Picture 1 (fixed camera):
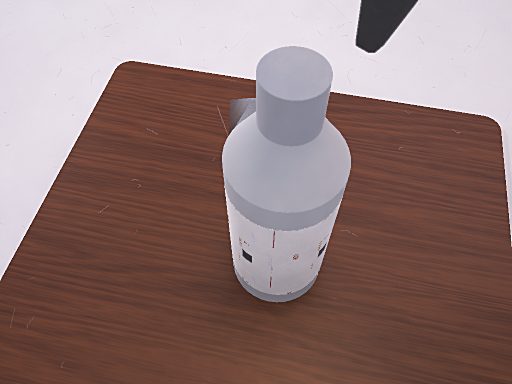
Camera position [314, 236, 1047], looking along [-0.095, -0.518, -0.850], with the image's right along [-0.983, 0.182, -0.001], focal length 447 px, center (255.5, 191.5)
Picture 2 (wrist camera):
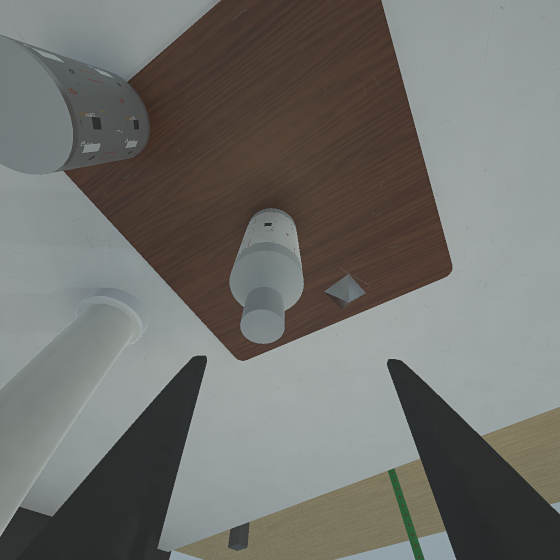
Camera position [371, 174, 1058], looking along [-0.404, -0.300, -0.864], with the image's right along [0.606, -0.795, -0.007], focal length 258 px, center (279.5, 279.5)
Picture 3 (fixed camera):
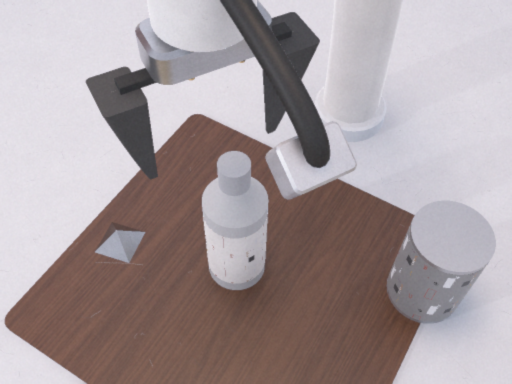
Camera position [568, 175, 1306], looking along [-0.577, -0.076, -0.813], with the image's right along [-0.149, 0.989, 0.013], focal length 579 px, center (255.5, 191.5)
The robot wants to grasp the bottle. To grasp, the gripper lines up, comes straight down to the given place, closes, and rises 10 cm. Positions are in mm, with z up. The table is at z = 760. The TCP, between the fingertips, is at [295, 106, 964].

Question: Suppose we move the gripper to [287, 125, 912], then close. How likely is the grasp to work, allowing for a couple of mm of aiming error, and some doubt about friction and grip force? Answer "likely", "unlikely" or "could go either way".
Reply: could go either way

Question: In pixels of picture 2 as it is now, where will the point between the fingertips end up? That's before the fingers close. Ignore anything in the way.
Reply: [263, 293]

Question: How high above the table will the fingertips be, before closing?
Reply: 152 mm

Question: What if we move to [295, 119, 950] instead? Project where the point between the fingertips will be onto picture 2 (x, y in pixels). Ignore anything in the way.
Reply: [277, 328]

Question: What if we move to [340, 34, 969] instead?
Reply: [462, 379]

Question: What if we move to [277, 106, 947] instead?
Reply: [276, 353]

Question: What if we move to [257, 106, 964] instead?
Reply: [254, 397]
